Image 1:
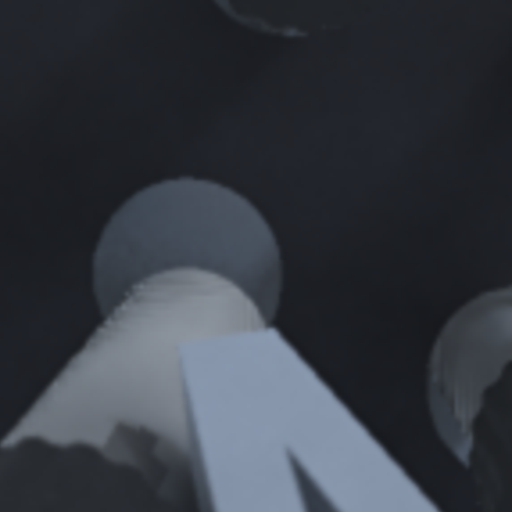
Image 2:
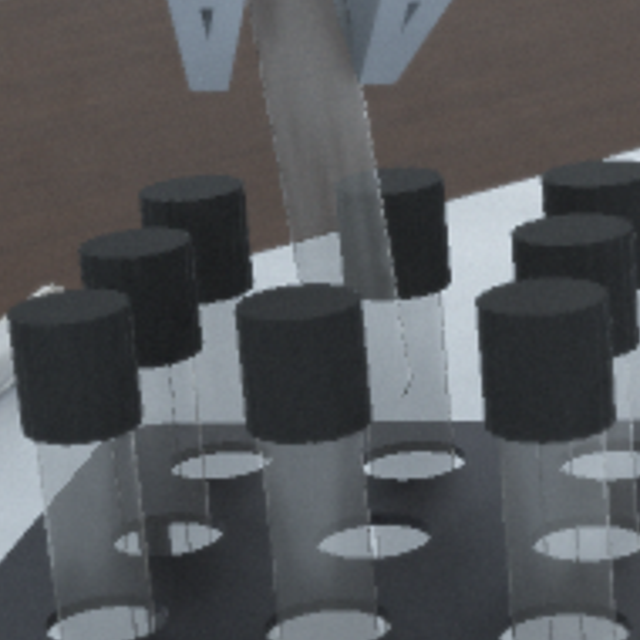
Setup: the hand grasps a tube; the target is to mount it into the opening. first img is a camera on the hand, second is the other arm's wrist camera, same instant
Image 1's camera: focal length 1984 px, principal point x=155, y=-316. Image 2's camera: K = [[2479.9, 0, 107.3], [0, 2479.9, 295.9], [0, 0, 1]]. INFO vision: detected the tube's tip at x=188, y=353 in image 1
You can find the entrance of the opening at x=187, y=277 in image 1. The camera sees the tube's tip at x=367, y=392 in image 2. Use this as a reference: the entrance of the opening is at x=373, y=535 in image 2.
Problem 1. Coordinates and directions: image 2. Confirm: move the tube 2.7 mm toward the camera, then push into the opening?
Not yet. That move goes the wrong way. Swing the tube's back end 5° right and 2° away from the camera, pivoting on its tip. Move the tube 2.7 mm away from the camera. Then push it straight in.
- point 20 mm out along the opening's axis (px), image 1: x=180, y=312
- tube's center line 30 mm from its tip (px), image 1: x=129, y=459
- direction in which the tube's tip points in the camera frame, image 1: [0.12, 0.14, 0.98]
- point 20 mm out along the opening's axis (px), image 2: x=360, y=388
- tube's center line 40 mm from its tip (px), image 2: x=312, y=86
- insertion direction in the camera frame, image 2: [0.11, 0.96, 0.27]
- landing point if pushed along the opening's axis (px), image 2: x=380, y=542
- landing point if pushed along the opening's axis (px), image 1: x=194, y=312
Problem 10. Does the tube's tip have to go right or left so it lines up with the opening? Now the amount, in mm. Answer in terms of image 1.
left, 0.6 mm
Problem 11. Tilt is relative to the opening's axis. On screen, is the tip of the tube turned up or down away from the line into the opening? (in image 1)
up
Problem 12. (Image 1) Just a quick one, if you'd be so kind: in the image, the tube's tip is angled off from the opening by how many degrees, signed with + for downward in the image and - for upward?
-2°
